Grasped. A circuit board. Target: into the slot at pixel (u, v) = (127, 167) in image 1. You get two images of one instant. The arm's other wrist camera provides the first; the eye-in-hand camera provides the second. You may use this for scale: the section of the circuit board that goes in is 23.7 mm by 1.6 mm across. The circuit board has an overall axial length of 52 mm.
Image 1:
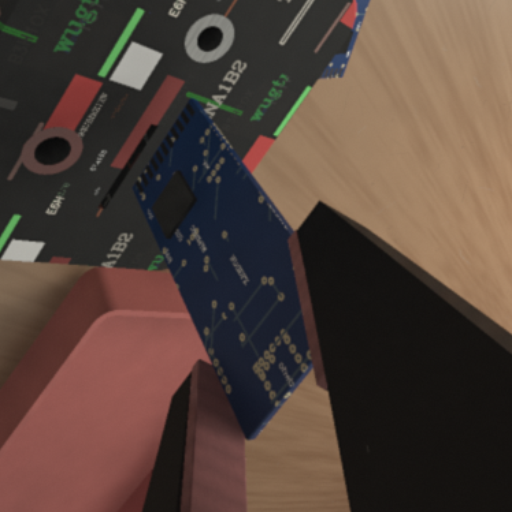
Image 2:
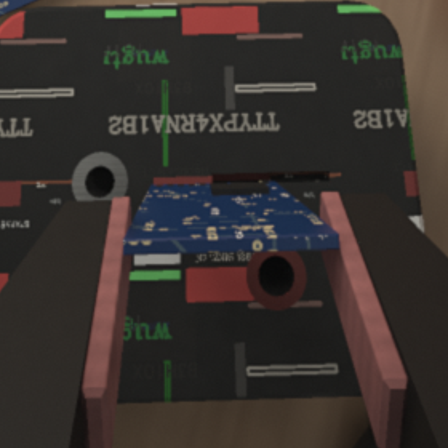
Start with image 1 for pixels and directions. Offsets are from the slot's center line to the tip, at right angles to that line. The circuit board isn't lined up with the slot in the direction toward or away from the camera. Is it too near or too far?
Too near
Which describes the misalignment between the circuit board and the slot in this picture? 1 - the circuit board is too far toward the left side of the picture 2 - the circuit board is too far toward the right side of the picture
2
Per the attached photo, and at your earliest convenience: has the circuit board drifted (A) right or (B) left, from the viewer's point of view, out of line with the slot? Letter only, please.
A
